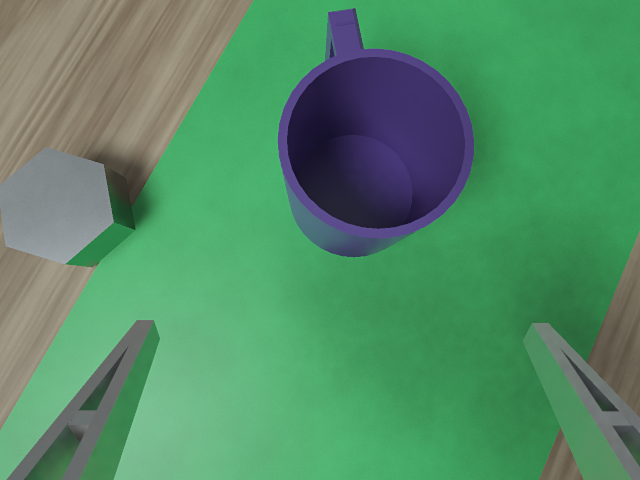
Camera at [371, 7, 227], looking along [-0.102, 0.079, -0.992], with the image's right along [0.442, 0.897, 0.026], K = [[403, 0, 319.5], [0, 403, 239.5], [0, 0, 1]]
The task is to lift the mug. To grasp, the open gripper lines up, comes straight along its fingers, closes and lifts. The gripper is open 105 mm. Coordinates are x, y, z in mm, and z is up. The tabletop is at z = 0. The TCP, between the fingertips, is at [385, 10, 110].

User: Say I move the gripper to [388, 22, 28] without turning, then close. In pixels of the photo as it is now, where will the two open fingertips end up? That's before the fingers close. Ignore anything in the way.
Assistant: [244, 306] and [459, 308]

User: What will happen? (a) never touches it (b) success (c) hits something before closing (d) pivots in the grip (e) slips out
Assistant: a

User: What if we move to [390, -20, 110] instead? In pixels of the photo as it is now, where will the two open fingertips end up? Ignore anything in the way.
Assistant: [60, 395] and [441, 396]

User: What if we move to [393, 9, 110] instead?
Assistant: [162, 355] and [534, 357]
